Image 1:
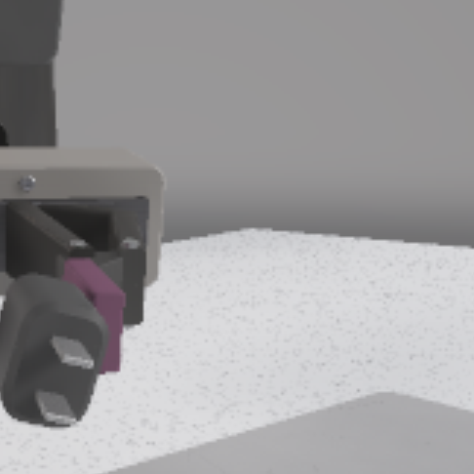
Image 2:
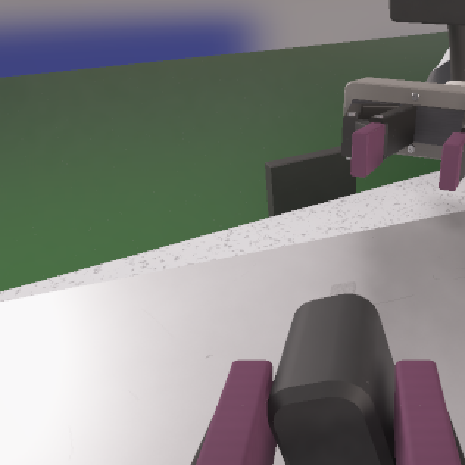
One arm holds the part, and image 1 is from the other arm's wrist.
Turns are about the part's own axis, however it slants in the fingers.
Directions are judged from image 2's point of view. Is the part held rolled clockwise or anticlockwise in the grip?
Anticlockwise
